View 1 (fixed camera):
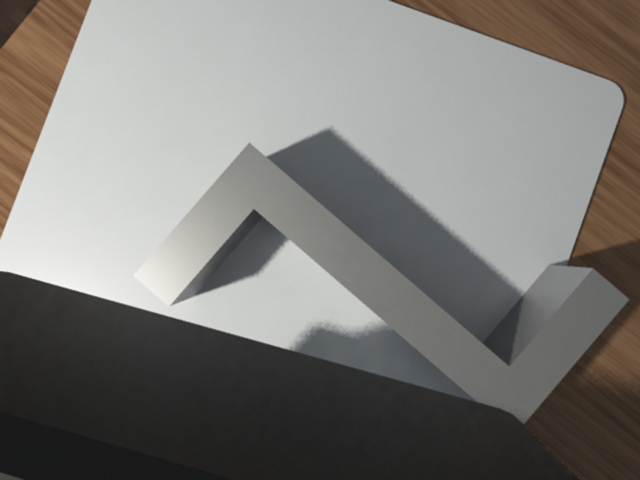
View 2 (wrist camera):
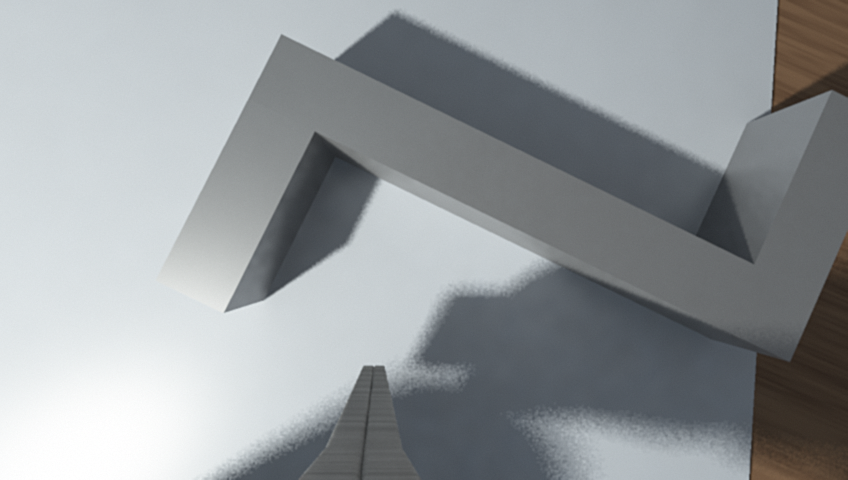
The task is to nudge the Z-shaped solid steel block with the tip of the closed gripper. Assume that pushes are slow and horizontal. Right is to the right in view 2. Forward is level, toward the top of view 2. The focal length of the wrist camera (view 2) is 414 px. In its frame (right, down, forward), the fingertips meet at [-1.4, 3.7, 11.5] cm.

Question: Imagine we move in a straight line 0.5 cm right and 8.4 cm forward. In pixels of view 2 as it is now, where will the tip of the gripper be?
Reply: [392, 76]

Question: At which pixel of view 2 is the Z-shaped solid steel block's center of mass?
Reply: [522, 204]

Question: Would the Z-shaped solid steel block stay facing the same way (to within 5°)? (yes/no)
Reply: no
